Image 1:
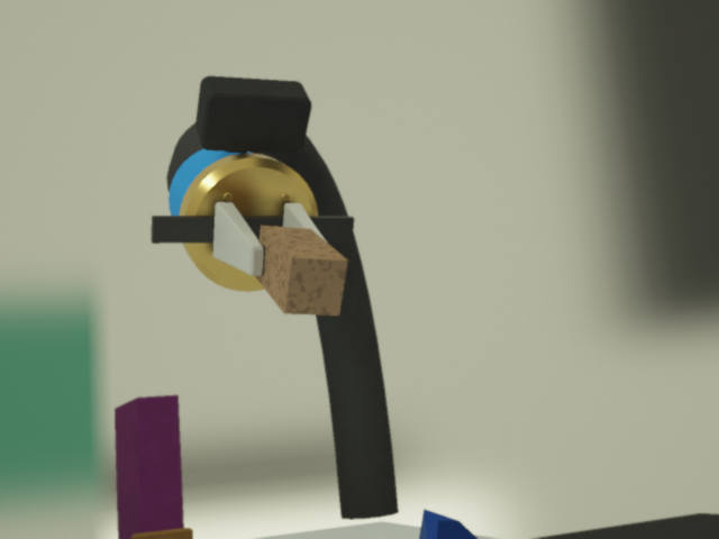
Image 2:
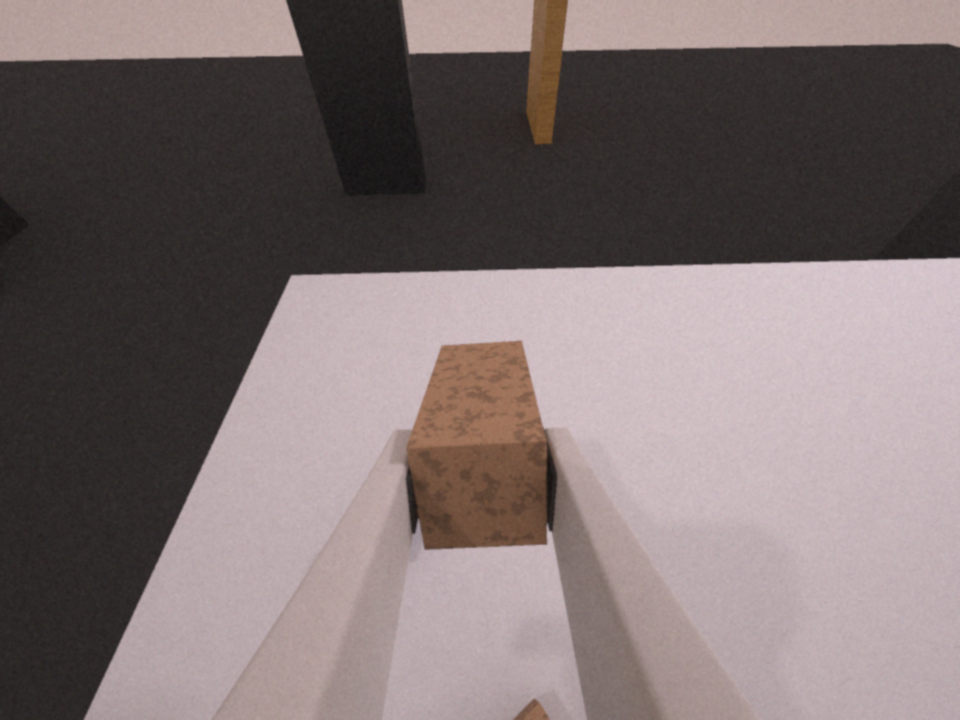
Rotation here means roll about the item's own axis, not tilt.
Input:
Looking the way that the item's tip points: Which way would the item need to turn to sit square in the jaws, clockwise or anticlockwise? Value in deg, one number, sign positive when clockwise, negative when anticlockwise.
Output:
+3.7
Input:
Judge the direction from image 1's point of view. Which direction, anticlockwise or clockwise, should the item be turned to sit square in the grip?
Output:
anticlockwise
